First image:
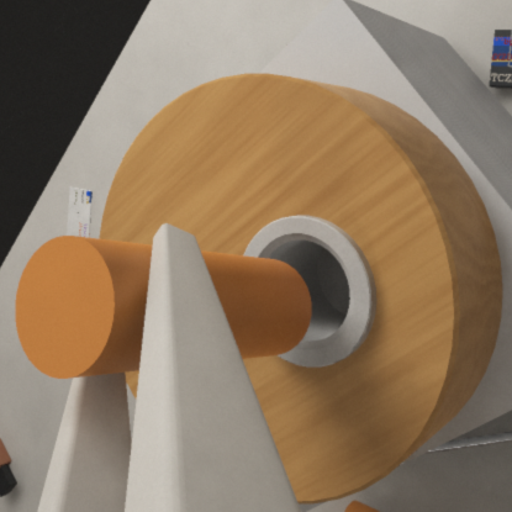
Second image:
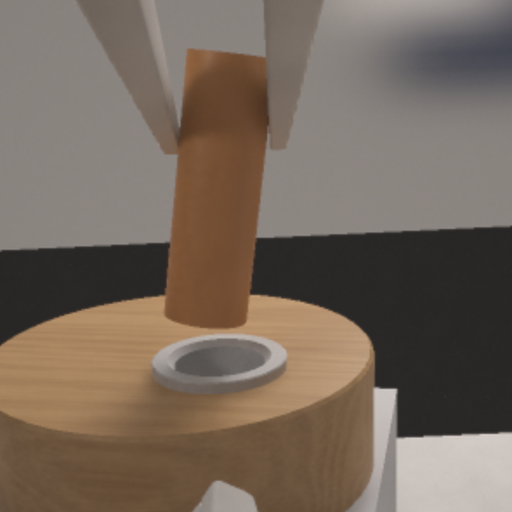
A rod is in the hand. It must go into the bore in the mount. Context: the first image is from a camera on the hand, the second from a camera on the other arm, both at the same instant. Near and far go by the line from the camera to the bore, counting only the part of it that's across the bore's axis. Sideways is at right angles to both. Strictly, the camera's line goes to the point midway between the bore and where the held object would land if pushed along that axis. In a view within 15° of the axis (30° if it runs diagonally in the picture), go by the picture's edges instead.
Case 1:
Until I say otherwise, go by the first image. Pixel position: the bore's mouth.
[299, 291]
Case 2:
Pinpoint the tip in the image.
[268, 306]
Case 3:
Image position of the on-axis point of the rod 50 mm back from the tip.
[149, 305]
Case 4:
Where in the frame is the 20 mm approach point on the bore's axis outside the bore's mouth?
[260, 302]
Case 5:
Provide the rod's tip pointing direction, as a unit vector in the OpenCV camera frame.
[0.60, 0.19, 0.78]
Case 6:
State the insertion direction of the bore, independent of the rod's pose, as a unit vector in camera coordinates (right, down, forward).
[0.64, 0.02, 0.76]
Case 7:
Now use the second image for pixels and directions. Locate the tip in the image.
[205, 317]
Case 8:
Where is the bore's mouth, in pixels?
[219, 356]
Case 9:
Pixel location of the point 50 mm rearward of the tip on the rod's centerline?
[222, 146]
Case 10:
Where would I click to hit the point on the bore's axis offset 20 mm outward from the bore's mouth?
[215, 292]
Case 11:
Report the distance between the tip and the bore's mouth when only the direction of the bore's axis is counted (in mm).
12.7 mm
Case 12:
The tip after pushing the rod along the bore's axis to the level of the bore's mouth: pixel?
[208, 356]
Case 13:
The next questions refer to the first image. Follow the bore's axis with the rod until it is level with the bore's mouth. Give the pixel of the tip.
[292, 299]
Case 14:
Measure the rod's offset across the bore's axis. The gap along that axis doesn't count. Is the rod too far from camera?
Yes
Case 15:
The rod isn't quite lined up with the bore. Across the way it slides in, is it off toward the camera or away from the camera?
away
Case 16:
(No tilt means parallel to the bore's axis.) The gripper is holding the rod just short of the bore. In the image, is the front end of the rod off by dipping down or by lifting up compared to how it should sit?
down
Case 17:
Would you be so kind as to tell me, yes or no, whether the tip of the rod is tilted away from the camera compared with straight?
Yes
